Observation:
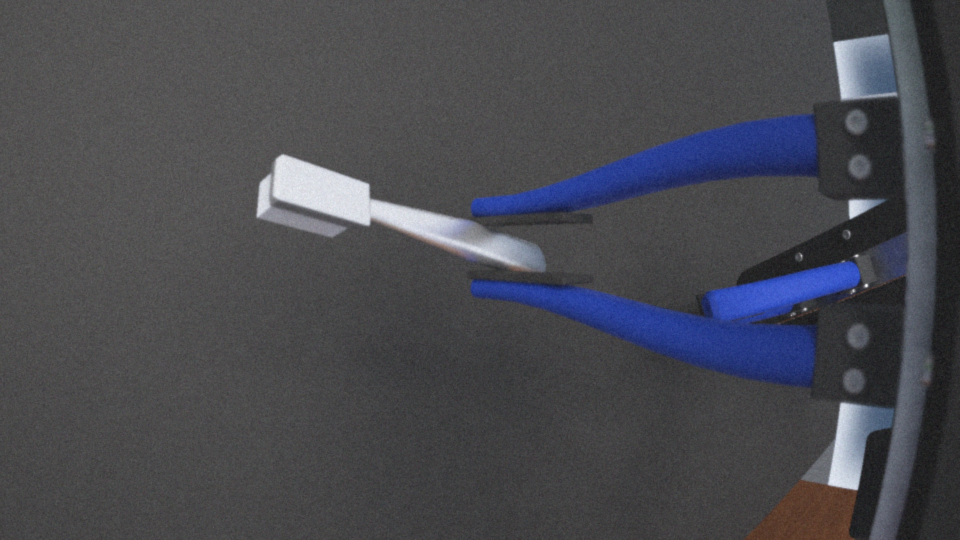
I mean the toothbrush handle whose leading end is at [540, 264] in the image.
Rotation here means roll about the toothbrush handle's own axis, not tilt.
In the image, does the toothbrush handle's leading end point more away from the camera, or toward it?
Away
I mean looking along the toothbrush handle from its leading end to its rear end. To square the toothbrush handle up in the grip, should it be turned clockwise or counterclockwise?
Counterclockwise
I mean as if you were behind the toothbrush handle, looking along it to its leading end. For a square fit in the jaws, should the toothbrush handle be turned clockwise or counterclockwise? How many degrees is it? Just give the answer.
18 degrees clockwise
